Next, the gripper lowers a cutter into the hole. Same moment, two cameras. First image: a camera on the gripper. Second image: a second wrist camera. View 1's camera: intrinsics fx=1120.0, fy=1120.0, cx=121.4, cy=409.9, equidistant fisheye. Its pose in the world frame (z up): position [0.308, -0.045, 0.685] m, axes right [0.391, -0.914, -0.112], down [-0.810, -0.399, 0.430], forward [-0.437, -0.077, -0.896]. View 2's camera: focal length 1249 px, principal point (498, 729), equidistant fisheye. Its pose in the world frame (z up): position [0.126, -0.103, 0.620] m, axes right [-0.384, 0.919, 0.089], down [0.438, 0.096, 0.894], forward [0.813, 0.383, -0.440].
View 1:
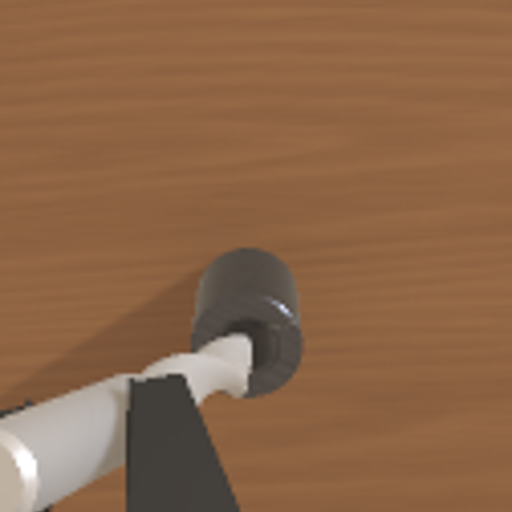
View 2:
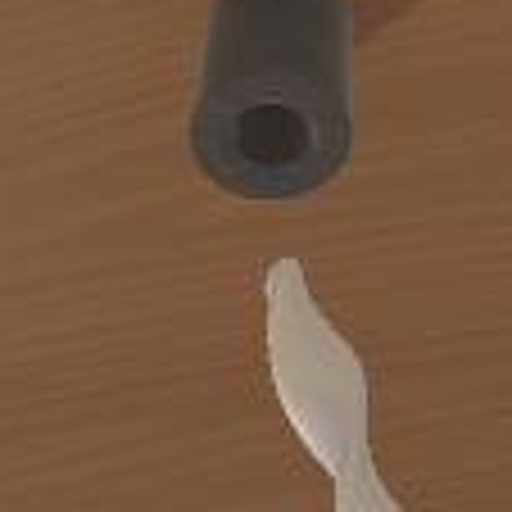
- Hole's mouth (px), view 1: (246, 347)
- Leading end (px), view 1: (237, 364)
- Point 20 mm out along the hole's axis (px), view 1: (245, 388)
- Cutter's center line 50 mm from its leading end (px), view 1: (137, 410)
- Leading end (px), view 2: (283, 282)
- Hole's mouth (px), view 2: (270, 140)
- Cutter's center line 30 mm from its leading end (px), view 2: (356, 478)
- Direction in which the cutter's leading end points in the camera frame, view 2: [-0.35, -0.92, 0.18]
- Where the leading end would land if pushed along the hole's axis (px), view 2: (287, 173)
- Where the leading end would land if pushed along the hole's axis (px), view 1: (239, 318)

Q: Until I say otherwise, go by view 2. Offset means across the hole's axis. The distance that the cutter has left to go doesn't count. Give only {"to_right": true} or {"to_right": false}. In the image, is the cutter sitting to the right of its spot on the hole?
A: {"to_right": true}

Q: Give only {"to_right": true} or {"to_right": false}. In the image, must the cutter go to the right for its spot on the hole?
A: {"to_right": false}

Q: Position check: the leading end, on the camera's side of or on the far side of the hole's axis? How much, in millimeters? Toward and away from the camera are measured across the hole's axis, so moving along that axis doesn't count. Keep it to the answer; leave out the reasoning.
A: Far side, 5.8 mm

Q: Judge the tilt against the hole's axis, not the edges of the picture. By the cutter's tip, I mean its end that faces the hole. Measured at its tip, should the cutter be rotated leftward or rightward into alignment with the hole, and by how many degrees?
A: Rightward, 18°

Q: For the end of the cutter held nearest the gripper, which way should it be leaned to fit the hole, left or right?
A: left

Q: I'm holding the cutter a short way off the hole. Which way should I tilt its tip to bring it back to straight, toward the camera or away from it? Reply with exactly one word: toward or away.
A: away

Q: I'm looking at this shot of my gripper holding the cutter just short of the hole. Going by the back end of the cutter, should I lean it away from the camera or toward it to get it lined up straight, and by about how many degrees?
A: Toward the camera, 12°

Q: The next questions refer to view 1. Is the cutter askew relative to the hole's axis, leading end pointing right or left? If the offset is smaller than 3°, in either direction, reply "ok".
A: Right

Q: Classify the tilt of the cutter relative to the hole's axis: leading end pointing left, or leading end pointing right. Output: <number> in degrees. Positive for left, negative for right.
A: -15
